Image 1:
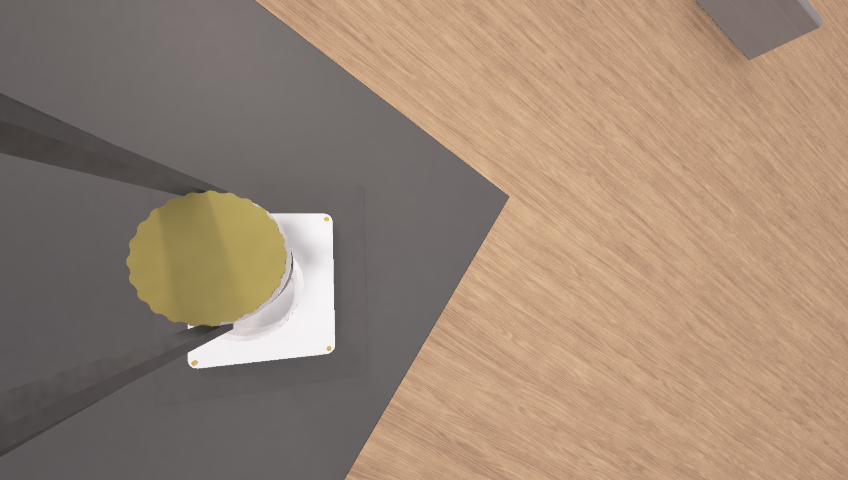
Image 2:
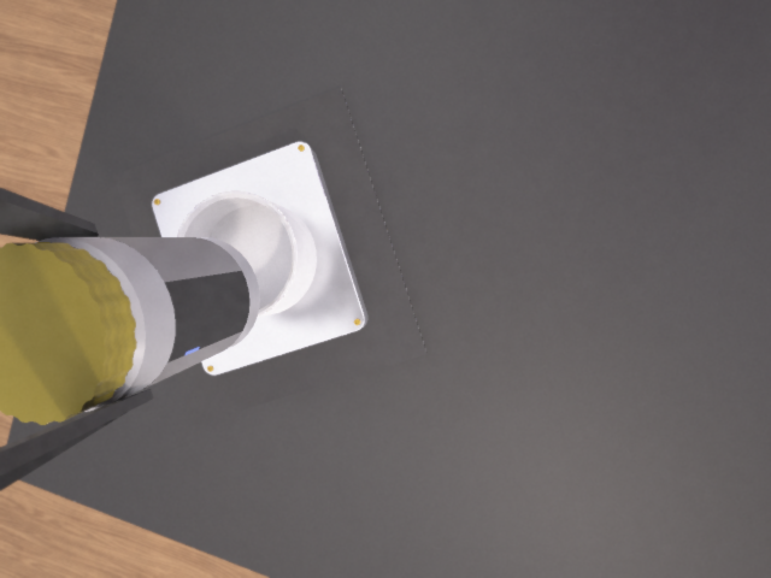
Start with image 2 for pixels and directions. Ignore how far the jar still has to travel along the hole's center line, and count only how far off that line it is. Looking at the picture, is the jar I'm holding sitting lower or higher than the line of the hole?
lower

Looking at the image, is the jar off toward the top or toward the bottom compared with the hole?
It's off toward the bottom of the image.

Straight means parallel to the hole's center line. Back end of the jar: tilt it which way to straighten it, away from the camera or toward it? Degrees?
Toward the camera, 4°

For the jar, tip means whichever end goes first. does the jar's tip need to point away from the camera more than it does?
yes

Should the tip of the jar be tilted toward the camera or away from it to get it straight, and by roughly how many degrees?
Away from the camera, 4°

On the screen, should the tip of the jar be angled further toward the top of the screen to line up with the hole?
No

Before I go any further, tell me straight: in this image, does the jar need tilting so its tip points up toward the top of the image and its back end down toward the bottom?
No
